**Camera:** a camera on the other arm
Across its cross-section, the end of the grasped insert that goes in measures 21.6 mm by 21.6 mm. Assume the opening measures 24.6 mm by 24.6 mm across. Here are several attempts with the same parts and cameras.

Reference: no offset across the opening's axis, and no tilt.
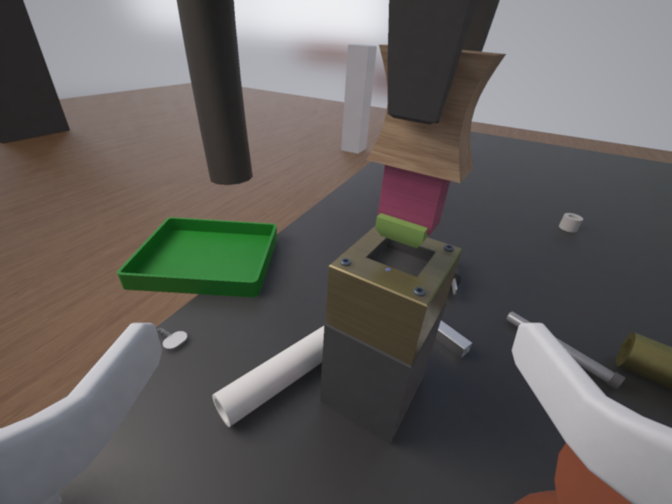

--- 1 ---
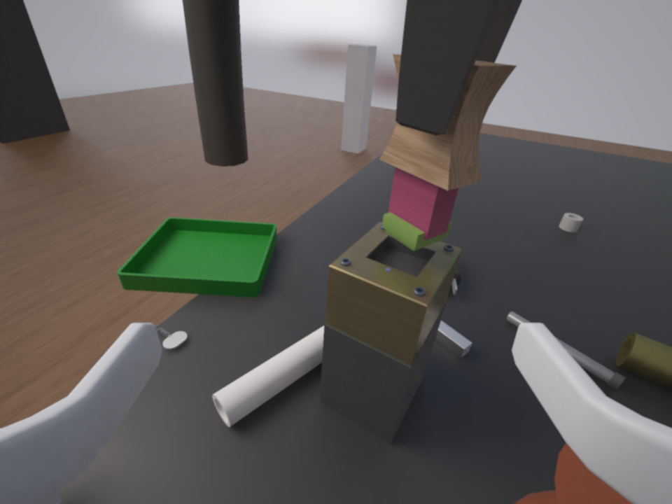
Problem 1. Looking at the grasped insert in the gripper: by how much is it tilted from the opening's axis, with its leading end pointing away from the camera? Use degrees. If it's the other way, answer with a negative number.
0
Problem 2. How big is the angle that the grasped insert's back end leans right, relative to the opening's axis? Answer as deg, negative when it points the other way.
0
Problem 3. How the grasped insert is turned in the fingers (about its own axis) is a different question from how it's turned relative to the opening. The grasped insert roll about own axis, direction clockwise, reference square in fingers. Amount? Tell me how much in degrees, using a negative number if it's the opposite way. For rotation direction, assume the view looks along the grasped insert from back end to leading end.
24

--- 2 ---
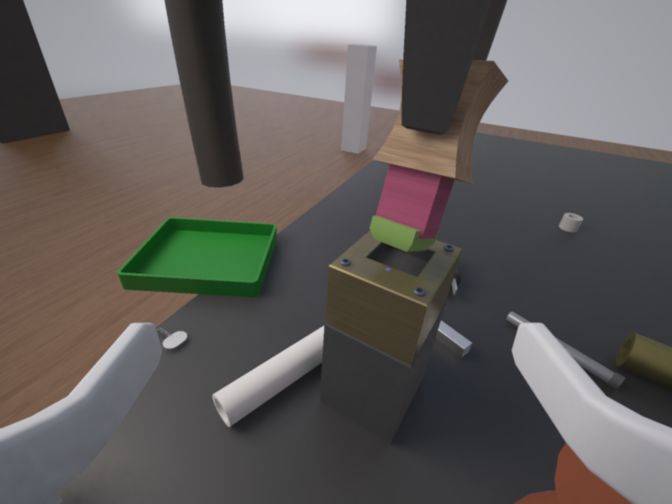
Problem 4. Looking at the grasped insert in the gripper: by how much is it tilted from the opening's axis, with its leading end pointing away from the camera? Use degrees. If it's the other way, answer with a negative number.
-20
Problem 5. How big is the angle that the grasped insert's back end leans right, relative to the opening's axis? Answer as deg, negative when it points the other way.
6
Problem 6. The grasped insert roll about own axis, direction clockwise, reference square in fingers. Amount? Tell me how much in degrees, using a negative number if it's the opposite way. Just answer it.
16
